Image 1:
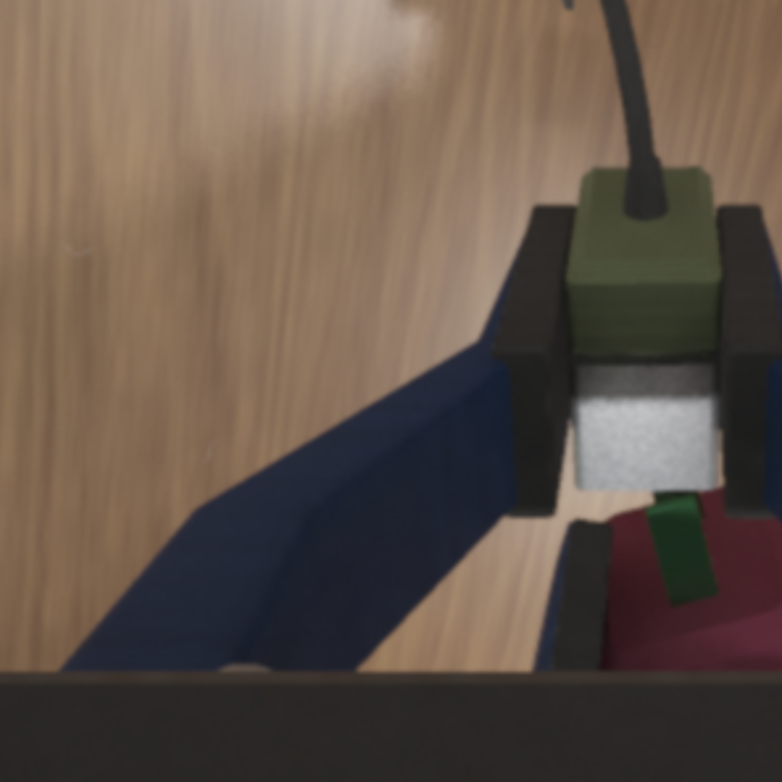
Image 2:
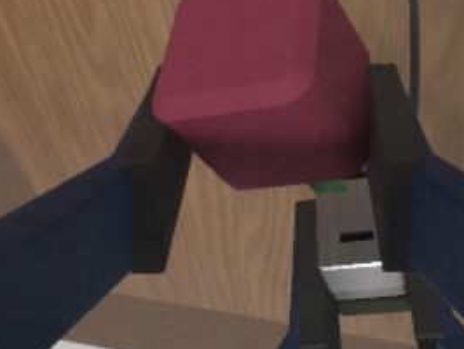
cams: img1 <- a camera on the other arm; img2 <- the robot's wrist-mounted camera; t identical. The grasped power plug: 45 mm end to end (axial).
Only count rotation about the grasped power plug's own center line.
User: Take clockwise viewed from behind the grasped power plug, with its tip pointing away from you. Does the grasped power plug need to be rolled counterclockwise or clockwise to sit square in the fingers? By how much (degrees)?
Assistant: 6 degrees counterclockwise

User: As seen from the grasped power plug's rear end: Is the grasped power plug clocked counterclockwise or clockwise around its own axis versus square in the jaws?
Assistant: Clockwise

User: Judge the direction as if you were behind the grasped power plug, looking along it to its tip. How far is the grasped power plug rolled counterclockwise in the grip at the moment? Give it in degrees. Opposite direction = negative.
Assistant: -6

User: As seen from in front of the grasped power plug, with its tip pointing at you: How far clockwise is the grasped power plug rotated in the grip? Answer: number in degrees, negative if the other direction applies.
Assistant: -6
